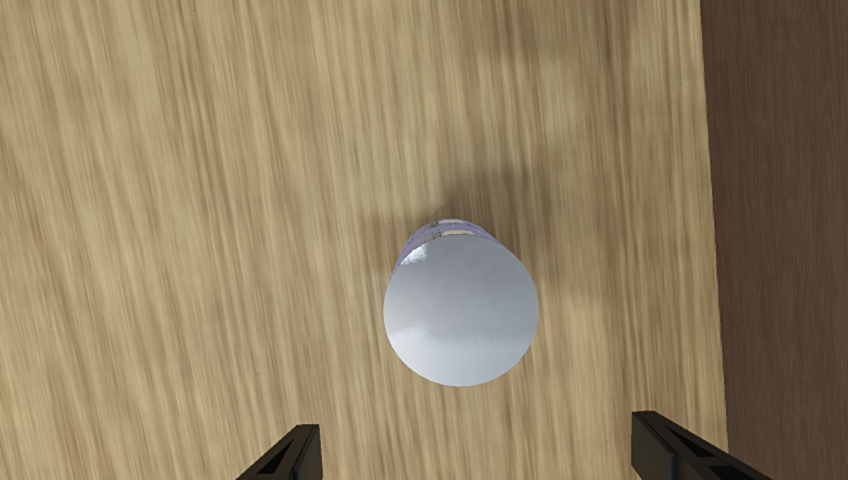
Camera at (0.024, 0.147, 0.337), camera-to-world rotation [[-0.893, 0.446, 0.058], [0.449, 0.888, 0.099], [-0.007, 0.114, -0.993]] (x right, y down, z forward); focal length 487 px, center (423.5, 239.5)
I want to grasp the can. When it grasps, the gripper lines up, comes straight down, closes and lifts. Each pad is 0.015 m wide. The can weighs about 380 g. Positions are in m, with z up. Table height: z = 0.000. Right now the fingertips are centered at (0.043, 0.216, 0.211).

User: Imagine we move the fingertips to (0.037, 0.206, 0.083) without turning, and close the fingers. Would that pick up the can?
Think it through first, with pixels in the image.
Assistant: Open fingertips: (376, 297) and (534, 290)
Their height above the table: 0.083 m
Way in: clear.
The fingers overlap it by 0.027 m from their tips.
Width at the pads: 0.073 m
Once gripped, the pads press on it head-on.
Weight: about 380 g
Center of mass: (454, 287), 0.002 m horizontally from the middle of where it's gripped
The pads can hold that.
Answer: Yes.
